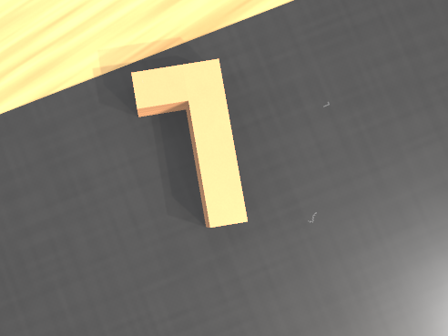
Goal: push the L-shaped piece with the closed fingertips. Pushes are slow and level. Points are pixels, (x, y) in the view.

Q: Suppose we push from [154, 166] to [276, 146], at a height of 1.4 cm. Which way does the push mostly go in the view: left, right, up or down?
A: right

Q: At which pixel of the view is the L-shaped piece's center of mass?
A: [199, 132]

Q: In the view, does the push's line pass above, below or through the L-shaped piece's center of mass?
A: Below it

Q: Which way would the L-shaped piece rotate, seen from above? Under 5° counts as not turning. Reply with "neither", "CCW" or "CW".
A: CCW
